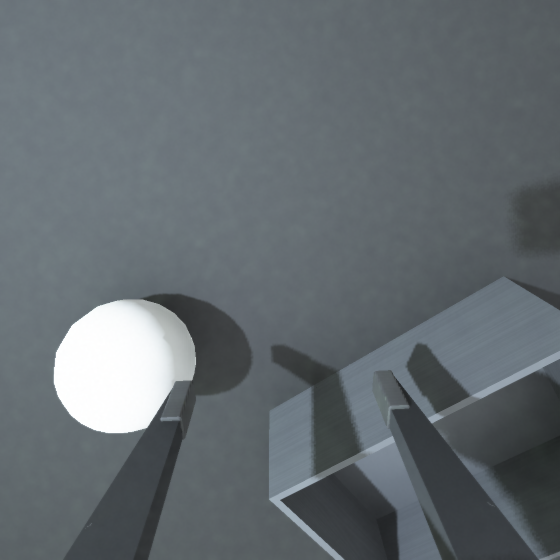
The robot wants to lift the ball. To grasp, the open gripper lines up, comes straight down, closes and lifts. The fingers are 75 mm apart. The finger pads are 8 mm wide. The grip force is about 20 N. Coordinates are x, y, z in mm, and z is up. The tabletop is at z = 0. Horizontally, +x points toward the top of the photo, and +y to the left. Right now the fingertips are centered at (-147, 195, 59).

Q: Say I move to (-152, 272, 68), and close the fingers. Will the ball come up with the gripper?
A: No.

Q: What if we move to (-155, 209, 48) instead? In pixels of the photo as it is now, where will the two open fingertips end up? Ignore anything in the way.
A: (171, 388) and (334, 379)

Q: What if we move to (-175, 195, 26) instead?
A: (212, 390) and (350, 383)

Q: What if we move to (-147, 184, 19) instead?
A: (231, 339) and (373, 331)

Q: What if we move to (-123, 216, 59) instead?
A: (135, 341) and (326, 332)

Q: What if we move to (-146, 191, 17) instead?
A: (218, 334) and (358, 327)

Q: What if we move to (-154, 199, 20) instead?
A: (204, 351) and (344, 344)
